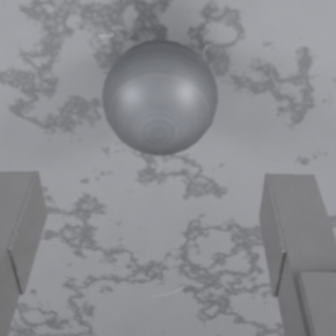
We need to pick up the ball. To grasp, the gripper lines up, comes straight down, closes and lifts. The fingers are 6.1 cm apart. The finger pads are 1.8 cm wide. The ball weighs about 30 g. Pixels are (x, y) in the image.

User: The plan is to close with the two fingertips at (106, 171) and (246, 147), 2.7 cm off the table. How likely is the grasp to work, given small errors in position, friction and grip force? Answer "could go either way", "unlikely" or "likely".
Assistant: unlikely
